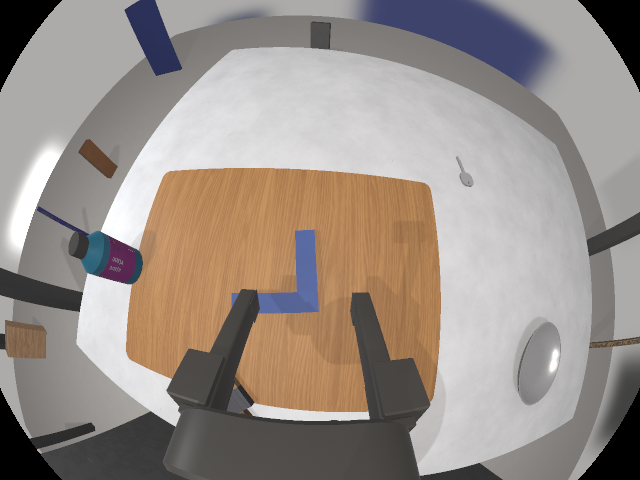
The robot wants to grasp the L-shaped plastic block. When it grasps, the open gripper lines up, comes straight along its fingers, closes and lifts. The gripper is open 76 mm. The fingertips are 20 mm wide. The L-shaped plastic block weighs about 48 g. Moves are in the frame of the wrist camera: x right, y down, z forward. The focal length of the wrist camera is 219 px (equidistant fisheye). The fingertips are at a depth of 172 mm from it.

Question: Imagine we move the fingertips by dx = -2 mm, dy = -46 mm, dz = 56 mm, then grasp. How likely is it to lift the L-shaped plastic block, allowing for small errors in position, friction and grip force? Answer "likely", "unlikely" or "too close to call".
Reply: too close to call
